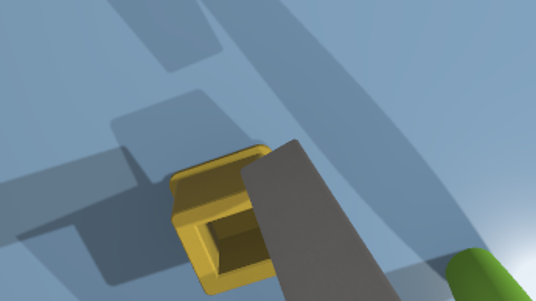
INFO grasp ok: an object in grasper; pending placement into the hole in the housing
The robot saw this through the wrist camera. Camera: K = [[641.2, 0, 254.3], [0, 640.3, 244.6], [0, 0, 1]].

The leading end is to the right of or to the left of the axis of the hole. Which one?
Right
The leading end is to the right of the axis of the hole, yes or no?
Yes
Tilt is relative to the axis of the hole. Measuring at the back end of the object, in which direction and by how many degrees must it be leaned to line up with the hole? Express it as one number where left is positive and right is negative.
+6°
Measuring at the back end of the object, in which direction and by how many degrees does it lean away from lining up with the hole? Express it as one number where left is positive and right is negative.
-6°
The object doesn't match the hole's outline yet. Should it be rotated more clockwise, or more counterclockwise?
It should be rotated more clockwise.
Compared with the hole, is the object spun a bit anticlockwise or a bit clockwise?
anticlockwise
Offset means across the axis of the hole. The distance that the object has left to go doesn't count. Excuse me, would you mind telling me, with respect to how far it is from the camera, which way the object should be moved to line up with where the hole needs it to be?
Farther from the camera
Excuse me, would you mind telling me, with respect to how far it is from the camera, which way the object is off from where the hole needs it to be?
Too near the camera
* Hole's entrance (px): (236, 243)
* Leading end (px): (282, 180)
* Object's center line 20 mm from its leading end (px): (300, 216)
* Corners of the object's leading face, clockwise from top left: (238, 170), (296, 137), (324, 189), (268, 220)
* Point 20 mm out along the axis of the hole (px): (237, 285)
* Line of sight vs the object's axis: 25 degrees
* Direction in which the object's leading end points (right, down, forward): [-0.15, -0.46, 0.87]
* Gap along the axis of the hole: 9.8 mm
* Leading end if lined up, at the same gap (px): (236, 262)
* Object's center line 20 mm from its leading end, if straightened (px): (289, 220)
